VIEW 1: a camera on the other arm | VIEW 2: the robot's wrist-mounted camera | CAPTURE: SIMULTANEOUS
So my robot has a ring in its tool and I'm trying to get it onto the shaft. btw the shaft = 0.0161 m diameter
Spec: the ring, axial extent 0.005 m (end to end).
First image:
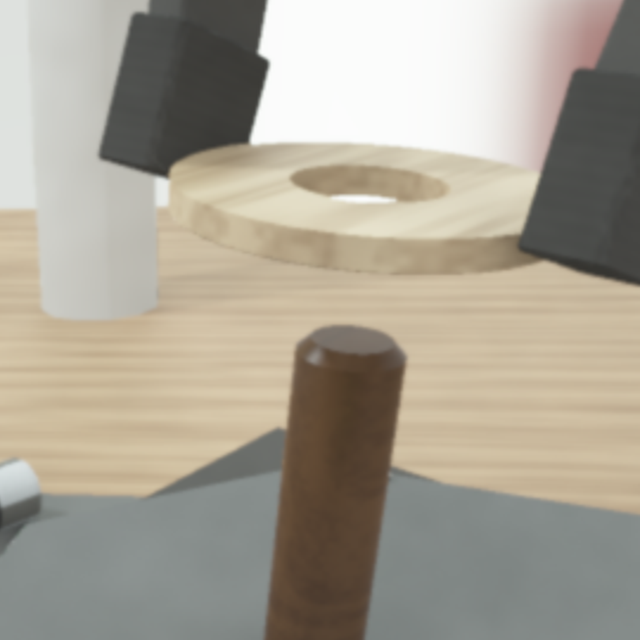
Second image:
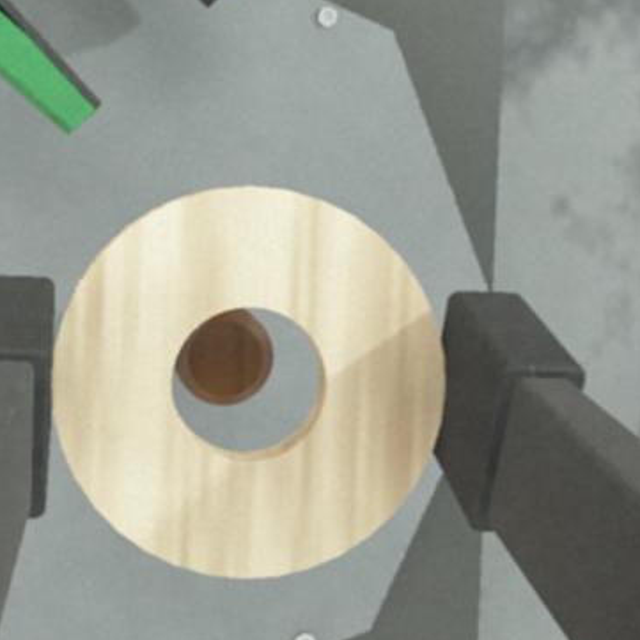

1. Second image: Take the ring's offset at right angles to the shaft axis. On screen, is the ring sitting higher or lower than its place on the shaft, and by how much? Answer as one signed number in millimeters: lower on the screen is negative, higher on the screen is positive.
+0.9 mm
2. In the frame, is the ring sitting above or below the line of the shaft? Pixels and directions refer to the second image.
Above
